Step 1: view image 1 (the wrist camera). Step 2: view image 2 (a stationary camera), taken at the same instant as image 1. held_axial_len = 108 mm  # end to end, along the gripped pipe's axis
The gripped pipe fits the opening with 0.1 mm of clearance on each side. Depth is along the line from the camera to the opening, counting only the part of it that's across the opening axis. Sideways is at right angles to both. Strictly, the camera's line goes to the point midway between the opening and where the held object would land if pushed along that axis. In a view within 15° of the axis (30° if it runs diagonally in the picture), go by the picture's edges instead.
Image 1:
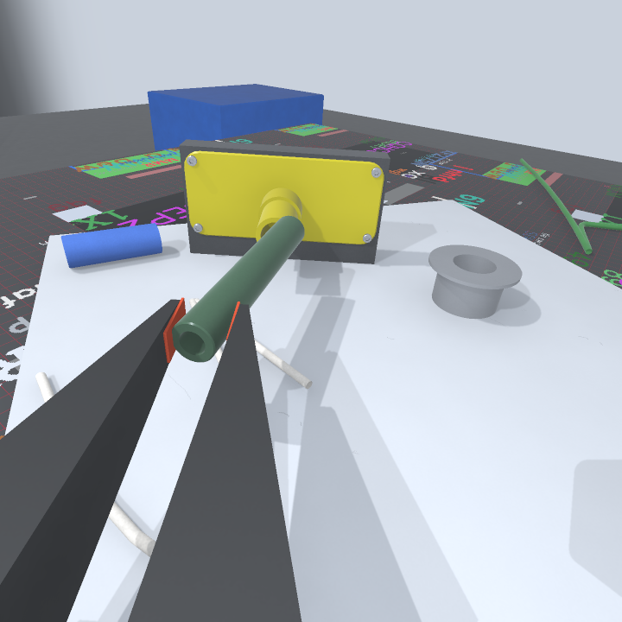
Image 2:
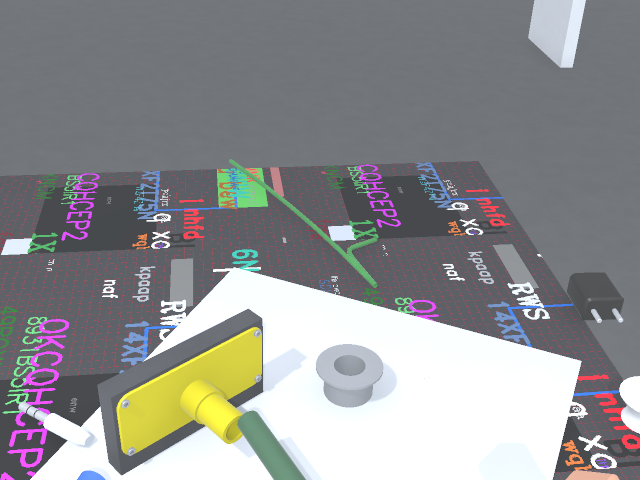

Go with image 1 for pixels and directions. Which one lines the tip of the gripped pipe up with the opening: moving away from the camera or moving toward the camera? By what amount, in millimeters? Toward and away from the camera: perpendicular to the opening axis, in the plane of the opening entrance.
away, 6.7 mm
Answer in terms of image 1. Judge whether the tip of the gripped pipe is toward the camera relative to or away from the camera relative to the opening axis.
toward
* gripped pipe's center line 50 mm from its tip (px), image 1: [255, 269]
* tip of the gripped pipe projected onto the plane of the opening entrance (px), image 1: [290, 228]
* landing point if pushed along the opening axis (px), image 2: [245, 417]
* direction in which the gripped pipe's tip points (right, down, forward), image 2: [-0.50, -0.46, 0.74]
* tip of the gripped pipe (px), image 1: [290, 230]
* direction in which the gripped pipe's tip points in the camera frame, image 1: [0.26, -0.50, 0.82]
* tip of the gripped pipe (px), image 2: [248, 420]
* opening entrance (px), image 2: [235, 429]
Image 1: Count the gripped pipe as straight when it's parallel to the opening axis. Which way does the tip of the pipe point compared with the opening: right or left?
Right
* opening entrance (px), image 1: [275, 236]
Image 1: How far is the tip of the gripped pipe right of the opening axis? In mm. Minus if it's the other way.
+7.1
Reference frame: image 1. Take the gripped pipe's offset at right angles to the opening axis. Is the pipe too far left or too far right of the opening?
right
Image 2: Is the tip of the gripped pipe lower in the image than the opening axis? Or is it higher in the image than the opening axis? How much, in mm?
higher, 9.7 mm
